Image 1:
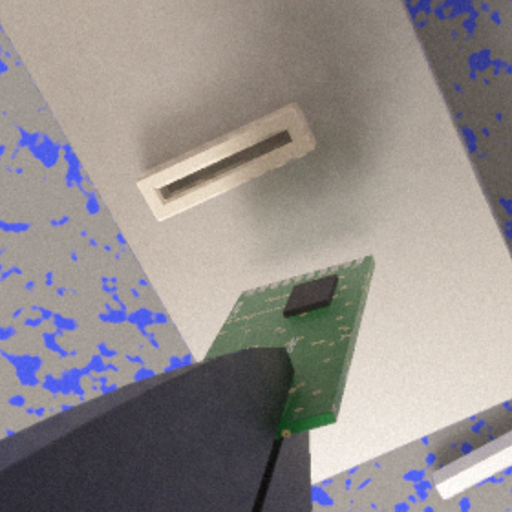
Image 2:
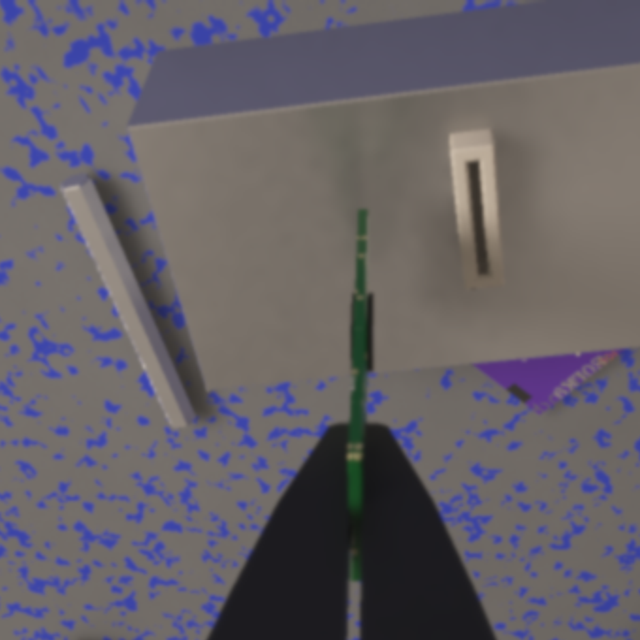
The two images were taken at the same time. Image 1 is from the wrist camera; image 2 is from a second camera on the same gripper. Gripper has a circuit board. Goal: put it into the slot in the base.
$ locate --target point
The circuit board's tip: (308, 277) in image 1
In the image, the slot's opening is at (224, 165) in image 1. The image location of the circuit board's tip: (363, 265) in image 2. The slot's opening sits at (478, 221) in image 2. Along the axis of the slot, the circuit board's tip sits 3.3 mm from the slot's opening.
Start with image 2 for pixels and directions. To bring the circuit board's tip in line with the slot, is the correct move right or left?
right
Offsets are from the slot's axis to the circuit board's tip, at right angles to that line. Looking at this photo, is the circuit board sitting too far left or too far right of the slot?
It's sitting too far left.
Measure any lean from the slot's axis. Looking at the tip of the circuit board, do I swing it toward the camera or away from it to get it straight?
Toward
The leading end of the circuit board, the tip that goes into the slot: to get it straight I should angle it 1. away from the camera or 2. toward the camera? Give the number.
2
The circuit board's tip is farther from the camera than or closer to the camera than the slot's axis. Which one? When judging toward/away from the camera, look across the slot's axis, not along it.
farther
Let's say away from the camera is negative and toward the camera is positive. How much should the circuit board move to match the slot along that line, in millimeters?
+5.9 mm
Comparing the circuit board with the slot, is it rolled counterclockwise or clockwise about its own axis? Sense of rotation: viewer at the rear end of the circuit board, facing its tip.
clockwise
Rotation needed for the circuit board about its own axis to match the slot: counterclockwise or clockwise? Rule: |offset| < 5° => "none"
counterclockwise
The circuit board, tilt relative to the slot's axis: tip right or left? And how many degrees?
left, 1°
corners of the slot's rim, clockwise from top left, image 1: (157, 189), (286, 130), (292, 142), (164, 200)
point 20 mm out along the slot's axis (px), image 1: (207, 192)
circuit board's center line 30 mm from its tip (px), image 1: (283, 338)
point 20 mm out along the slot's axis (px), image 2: (485, 286)
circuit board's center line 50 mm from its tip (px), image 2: (358, 444)
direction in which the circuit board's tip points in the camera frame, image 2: [0.00, -0.62, 0.78]
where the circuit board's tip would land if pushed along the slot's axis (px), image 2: (364, 255)
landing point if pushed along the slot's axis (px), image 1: (309, 272)
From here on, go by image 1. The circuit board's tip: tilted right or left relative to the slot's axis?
right
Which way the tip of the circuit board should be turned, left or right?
It should be turned to the left.
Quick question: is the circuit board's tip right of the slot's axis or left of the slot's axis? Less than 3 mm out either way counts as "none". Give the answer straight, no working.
right
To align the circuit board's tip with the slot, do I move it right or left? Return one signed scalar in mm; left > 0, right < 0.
11.9
